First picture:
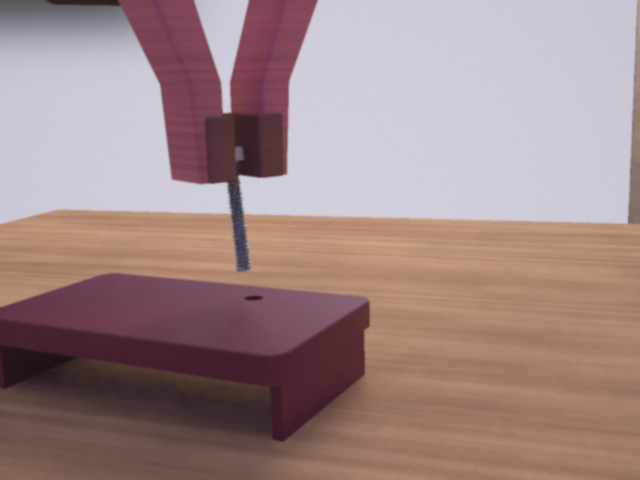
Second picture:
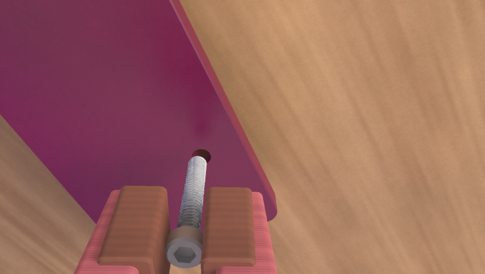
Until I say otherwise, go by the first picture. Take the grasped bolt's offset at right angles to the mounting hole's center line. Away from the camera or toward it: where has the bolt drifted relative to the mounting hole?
Away from it

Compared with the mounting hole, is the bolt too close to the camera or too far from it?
Too far

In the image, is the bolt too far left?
Yes

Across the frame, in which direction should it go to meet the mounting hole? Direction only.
right

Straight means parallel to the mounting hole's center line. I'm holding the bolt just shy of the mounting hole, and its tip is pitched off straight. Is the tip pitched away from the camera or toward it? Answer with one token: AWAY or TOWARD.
TOWARD

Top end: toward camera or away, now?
away

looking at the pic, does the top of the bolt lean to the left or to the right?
left

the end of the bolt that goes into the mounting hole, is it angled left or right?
right
